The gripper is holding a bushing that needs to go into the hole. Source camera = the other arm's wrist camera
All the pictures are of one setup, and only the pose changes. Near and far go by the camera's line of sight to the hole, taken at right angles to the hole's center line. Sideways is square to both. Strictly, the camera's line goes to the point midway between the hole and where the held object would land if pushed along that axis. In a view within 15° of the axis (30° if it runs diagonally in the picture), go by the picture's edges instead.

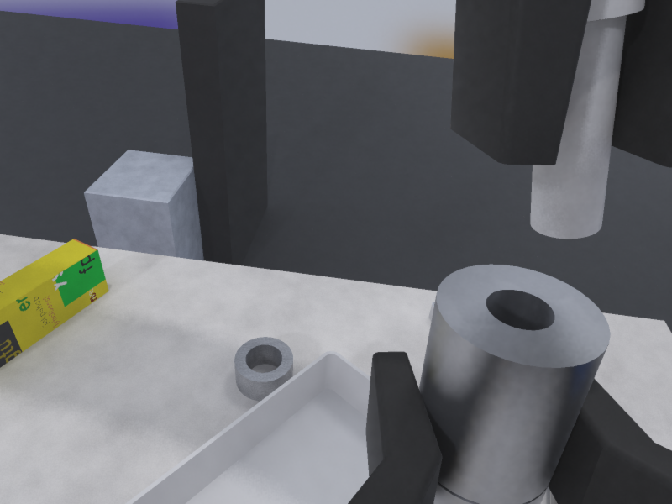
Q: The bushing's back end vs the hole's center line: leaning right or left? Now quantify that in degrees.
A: Left, 11°

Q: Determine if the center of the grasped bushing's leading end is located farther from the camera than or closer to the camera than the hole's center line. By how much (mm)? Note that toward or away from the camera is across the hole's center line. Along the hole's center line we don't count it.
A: Farther, 6.8 mm

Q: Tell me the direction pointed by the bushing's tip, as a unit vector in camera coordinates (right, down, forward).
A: [0.15, 0.86, 0.48]

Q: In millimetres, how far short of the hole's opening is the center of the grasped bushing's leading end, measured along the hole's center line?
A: 10.9 mm

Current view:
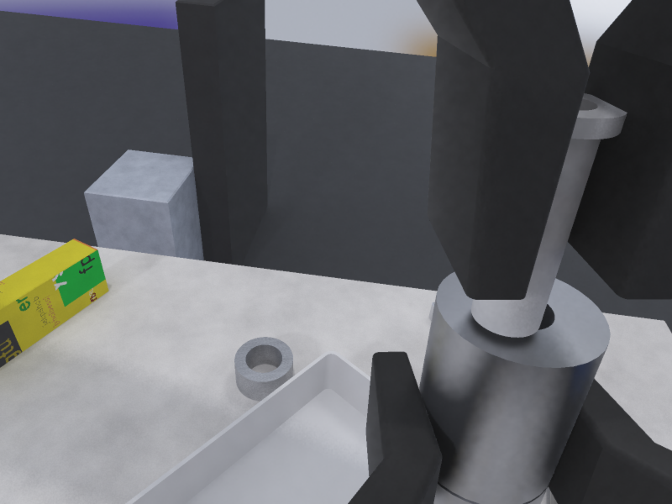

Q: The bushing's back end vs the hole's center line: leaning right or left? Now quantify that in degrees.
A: 0°

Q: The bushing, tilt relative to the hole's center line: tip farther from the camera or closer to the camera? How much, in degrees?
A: 0°

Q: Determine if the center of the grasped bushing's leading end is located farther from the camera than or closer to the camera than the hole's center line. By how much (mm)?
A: Closer, 3.8 mm

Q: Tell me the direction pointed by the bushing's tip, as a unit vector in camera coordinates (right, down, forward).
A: [-0.05, 0.86, 0.51]

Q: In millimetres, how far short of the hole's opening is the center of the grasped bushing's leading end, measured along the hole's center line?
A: 0.9 mm

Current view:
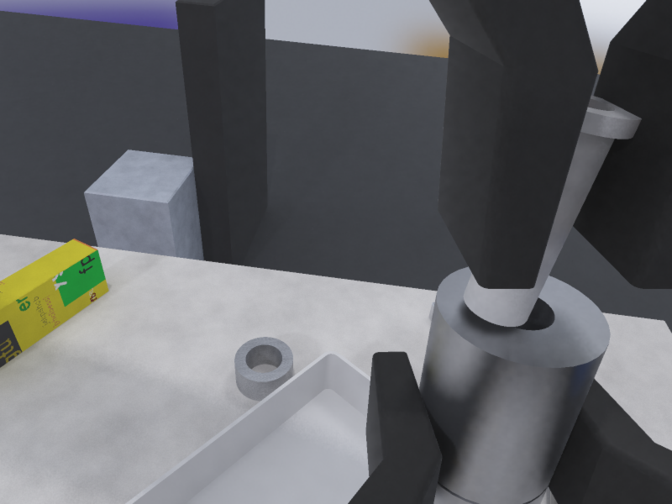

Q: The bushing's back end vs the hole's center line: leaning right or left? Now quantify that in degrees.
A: Right, 7°

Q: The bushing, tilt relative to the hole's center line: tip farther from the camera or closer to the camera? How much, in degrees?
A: Closer, 3°

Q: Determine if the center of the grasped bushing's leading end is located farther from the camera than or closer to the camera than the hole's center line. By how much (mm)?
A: Closer, 2.0 mm

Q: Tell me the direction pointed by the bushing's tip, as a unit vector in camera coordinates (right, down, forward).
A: [-0.18, 0.84, 0.50]

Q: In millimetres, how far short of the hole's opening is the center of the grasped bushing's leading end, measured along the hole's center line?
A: 0.8 mm

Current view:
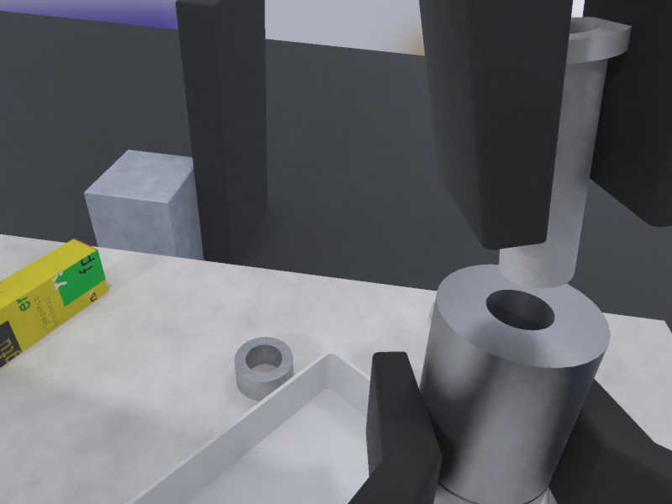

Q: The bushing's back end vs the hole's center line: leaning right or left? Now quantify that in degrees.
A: Left, 8°

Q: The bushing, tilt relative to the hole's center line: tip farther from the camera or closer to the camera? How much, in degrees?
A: Farther, 5°

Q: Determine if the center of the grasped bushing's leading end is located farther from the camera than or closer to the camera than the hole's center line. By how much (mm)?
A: Closer, 2.3 mm

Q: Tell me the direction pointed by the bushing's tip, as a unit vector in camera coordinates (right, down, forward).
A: [0.12, 0.85, 0.52]

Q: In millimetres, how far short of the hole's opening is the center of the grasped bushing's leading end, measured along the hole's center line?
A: 8.1 mm

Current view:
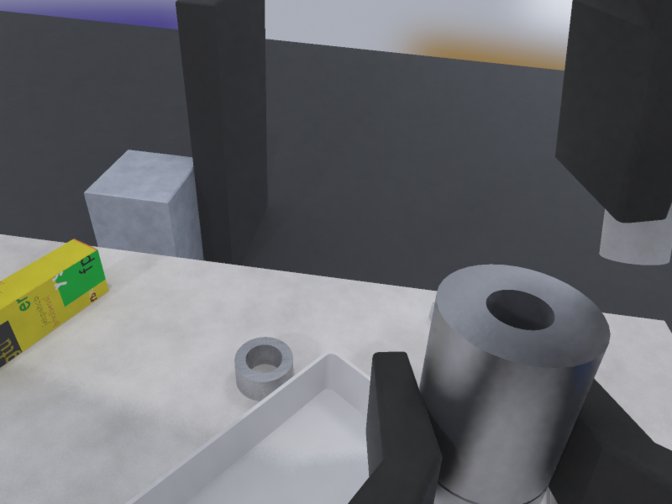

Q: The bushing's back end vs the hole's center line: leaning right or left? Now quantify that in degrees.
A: Left, 11°

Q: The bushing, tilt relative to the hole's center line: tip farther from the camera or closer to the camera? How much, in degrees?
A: Closer, 13°

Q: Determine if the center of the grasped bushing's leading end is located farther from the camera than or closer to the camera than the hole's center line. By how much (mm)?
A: Farther, 15.0 mm

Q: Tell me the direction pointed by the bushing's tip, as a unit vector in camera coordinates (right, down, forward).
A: [0.01, 0.97, 0.25]

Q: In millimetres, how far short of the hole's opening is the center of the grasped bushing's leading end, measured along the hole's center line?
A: 5.0 mm

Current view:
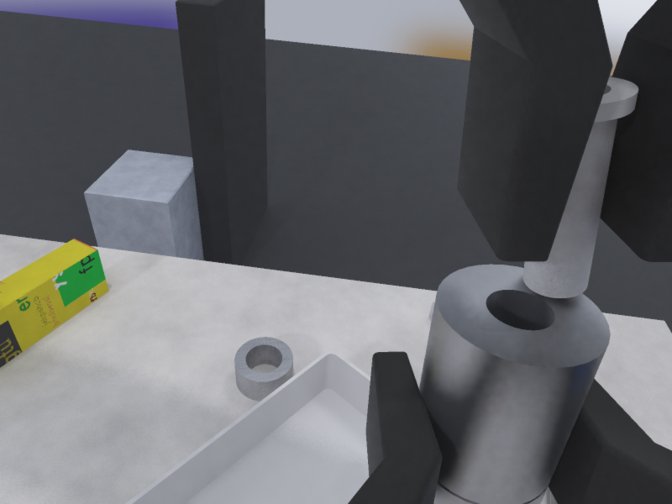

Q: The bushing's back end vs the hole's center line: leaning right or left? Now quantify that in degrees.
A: Left, 8°

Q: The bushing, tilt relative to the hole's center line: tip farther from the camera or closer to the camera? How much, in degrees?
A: Farther, 6°

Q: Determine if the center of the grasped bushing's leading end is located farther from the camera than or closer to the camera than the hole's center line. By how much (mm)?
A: Farther, 8.8 mm

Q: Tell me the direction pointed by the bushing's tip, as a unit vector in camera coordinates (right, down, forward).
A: [0.12, 0.84, 0.53]

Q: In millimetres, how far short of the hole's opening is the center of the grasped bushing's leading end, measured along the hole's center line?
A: 0.9 mm

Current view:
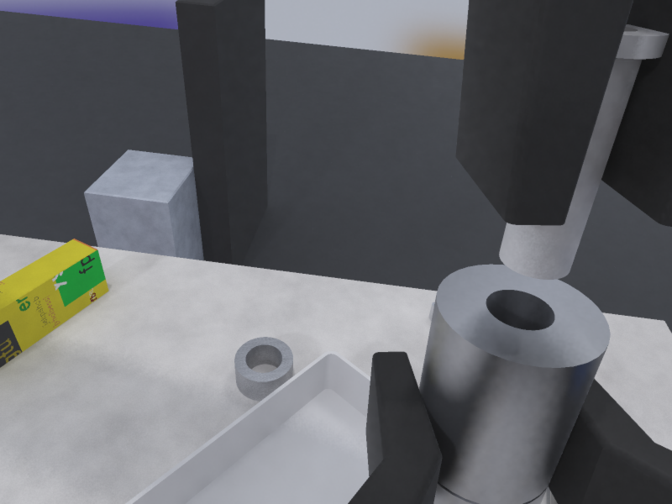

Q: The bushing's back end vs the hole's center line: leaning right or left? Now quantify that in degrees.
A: 0°

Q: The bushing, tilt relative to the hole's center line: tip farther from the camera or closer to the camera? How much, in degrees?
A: 0°

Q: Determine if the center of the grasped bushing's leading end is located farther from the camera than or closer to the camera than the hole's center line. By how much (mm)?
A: 0.0 mm

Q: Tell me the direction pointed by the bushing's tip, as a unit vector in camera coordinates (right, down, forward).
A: [-0.05, 0.86, 0.51]

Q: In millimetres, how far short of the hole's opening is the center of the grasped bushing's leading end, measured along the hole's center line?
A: 7.8 mm

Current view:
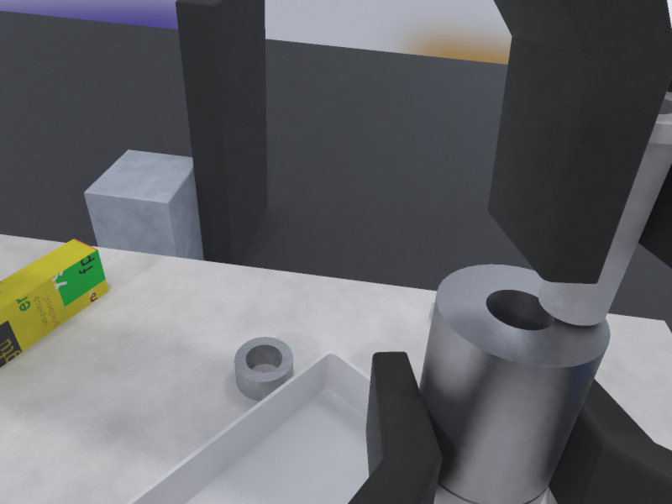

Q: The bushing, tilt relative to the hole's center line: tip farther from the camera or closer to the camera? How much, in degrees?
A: Farther, 5°

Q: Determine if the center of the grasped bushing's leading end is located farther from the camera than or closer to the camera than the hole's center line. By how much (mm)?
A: Farther, 3.8 mm

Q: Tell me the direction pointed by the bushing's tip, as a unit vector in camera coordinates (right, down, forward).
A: [-0.01, 0.81, 0.58]

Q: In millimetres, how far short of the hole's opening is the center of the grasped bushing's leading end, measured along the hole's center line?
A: 1.0 mm
